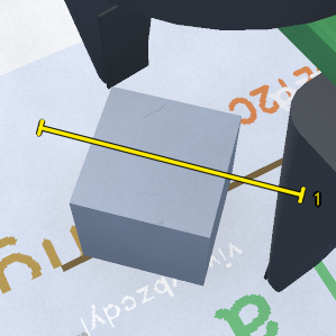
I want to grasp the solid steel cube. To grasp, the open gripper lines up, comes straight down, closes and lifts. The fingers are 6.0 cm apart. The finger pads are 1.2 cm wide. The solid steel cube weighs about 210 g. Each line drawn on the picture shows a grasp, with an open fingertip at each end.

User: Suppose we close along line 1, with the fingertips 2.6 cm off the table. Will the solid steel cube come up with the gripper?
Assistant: Yes
